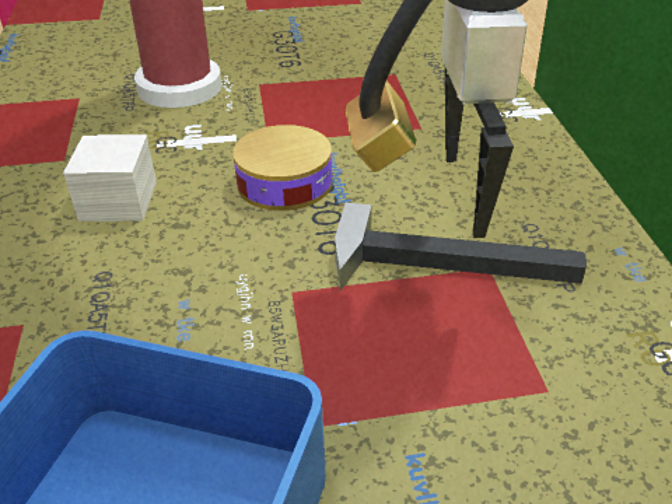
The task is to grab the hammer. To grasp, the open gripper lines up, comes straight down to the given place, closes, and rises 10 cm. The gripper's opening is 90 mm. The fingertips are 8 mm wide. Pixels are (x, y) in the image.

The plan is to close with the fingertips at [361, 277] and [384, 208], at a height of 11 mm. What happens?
It's held firmly, and lifts cleanly.
